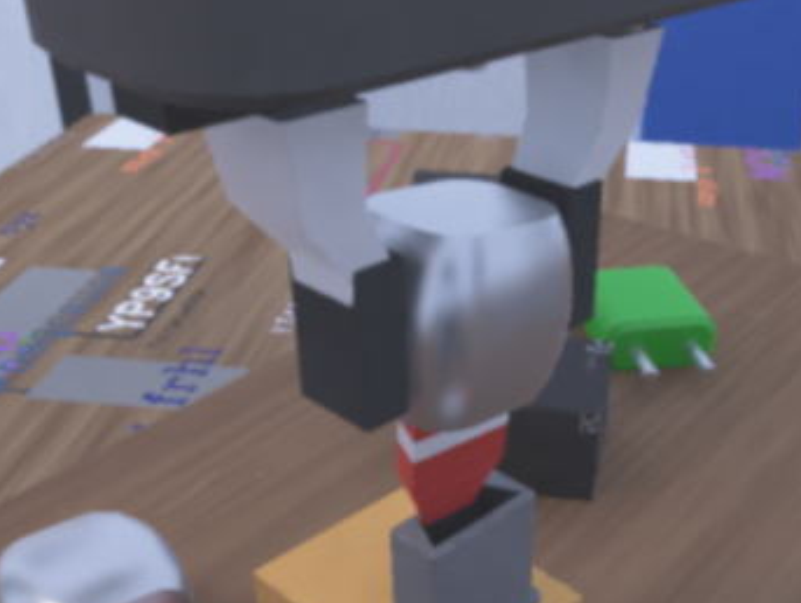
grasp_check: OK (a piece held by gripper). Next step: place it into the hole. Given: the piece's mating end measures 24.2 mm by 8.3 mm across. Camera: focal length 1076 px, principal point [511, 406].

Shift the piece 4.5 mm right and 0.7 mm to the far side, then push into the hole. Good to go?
Not yet. Swing the piece's upper end 4° left and 4° to the near side, pivoting on its tip. Then make that move, and push it straight in.
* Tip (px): [440, 509]
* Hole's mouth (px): [464, 509]
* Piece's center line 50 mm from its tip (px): [458, 261]
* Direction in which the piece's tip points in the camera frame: [-0.09, 0.89, 0.45]

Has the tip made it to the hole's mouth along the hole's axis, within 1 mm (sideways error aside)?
Yes
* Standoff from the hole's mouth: 0.8 mm
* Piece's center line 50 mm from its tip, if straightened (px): [436, 268]
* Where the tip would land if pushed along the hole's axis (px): [440, 512]
